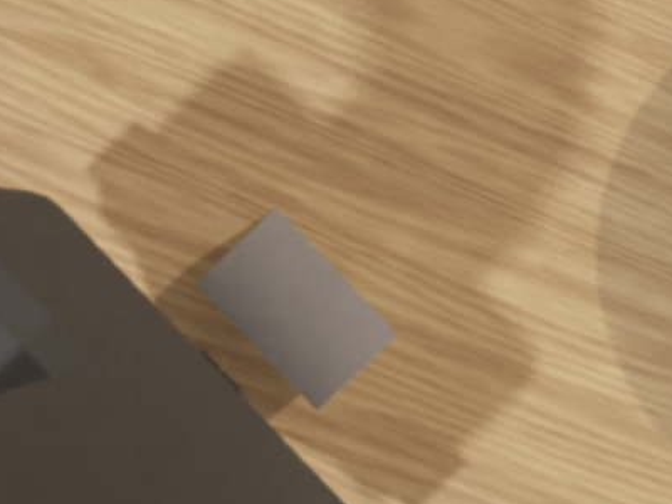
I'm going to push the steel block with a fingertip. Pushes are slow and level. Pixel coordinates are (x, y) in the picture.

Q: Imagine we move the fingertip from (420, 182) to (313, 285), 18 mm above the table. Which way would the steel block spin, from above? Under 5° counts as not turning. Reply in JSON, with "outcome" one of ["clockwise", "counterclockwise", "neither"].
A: {"outcome": "neither"}
